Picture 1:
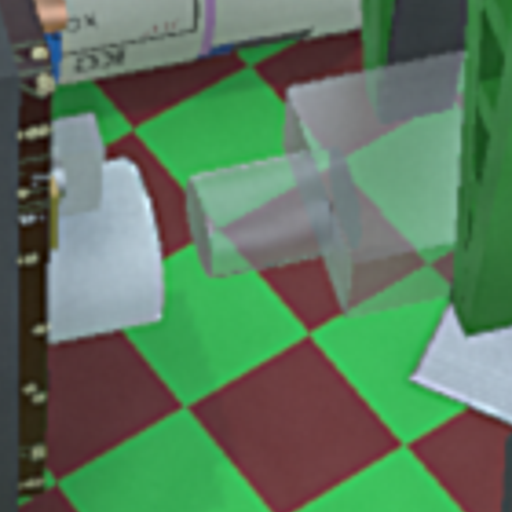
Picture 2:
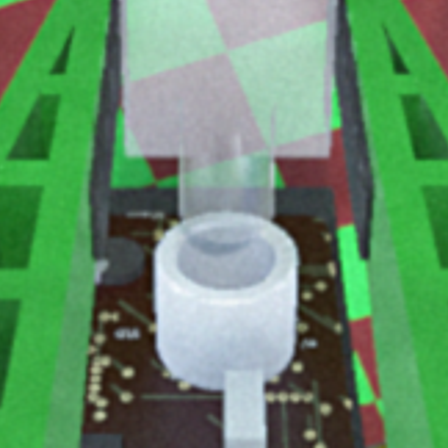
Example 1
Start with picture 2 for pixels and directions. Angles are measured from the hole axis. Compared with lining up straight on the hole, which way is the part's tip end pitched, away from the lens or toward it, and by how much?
Away from the lens, 2°
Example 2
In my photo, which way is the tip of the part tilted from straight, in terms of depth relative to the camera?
Away from the camera
